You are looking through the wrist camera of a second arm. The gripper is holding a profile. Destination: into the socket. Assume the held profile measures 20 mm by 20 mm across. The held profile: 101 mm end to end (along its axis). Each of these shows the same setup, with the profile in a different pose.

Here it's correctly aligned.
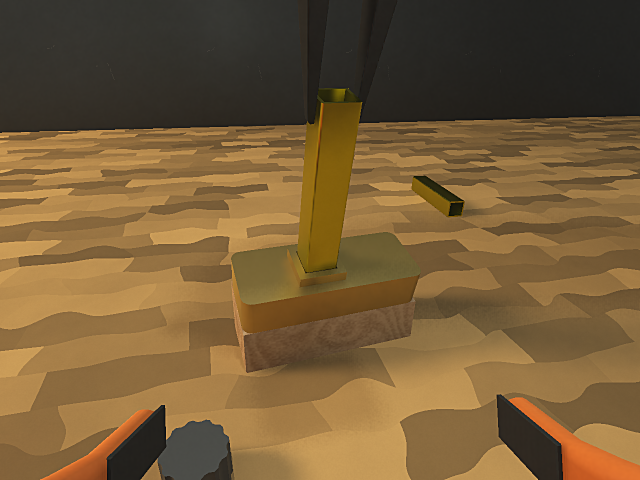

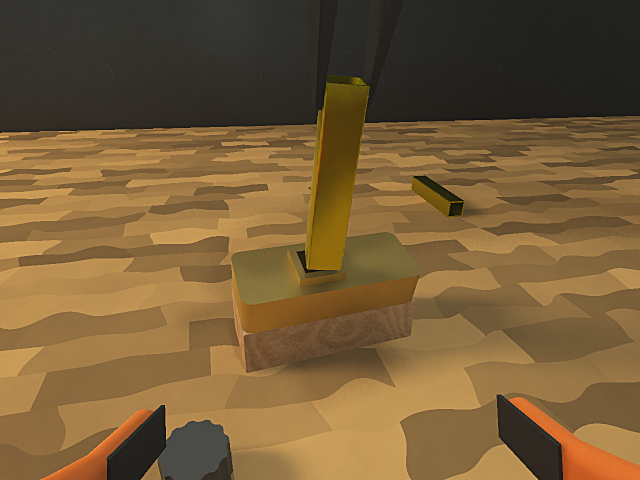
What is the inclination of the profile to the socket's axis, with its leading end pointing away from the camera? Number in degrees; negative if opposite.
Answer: -5.9

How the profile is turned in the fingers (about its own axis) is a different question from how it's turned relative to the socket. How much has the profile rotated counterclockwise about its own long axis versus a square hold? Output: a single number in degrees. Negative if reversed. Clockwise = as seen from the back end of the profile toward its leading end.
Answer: -21.7
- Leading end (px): (322, 259)
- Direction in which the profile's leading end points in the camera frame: [-0.09, 0.85, 0.52]

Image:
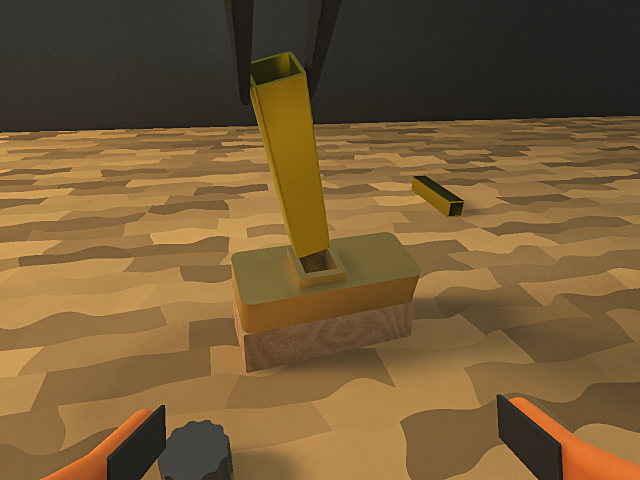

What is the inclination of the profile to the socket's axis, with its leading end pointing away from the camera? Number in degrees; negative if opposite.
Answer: 13.6

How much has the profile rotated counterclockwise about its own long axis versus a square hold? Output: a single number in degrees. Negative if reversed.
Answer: -4.0
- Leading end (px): (308, 240)
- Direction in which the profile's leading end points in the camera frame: [0.11, 0.63, 0.77]

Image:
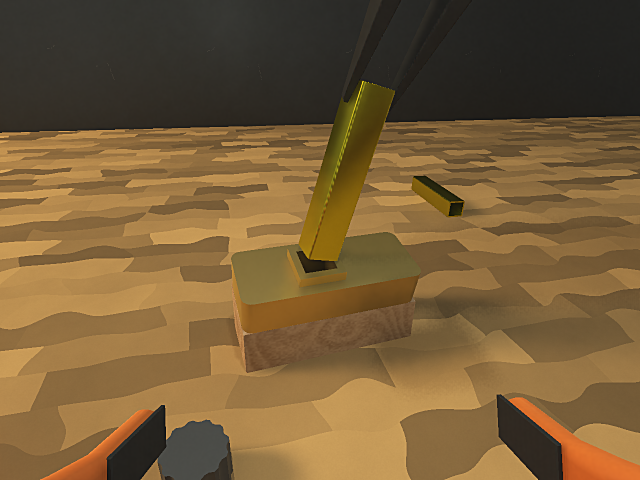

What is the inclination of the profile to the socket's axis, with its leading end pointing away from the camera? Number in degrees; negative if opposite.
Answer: -14.6

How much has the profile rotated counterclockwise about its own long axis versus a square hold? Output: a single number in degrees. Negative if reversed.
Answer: 4.3
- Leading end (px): (317, 252)
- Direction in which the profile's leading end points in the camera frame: [-0.27, 0.88, 0.38]

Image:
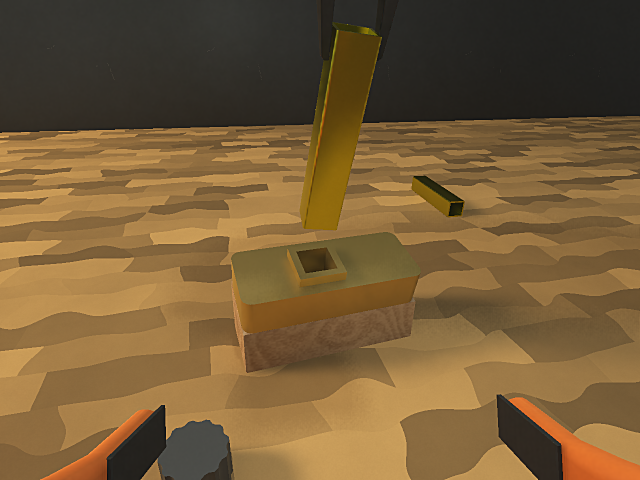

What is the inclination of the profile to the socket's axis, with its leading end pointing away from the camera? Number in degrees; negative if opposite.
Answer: -1.6

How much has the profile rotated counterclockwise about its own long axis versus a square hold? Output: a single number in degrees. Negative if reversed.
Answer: -3.8
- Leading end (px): (317, 219)
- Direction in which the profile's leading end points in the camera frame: [-0.16, 0.80, 0.59]

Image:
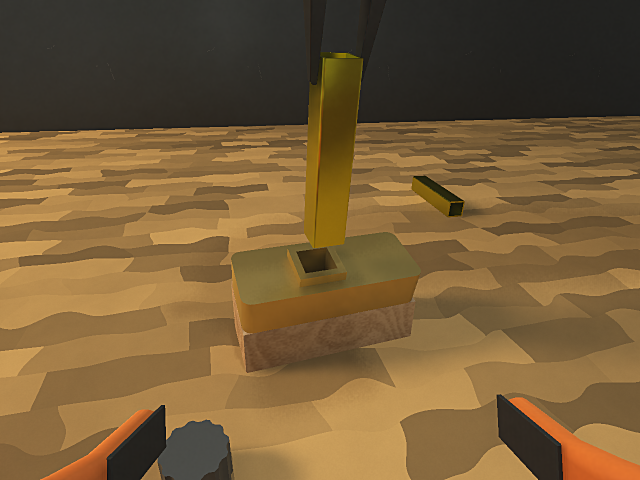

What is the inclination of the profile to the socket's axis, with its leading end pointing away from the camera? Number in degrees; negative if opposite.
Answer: -5.9

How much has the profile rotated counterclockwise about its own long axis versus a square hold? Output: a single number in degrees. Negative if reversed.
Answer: 0.0
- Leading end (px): (323, 237)
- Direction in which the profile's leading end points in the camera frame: [-0.05, 0.85, 0.52]

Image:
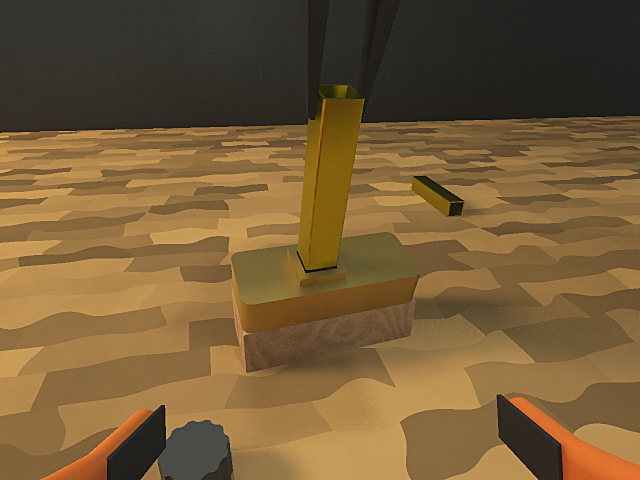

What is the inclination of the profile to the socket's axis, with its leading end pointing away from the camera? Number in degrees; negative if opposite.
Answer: 0.0

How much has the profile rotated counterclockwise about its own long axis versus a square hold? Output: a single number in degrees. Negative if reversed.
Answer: 3.9
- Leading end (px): (316, 257)
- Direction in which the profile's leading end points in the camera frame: [-0.09, 0.79, 0.61]

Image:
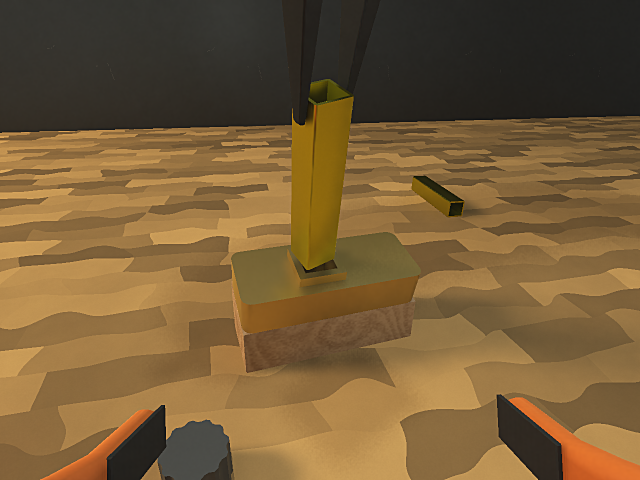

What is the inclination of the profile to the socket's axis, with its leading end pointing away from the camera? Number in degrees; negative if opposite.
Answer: 6.6

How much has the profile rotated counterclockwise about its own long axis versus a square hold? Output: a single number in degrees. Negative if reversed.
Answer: -5.7
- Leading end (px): (312, 253)
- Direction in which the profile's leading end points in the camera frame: [-0.05, 0.72, 0.70]
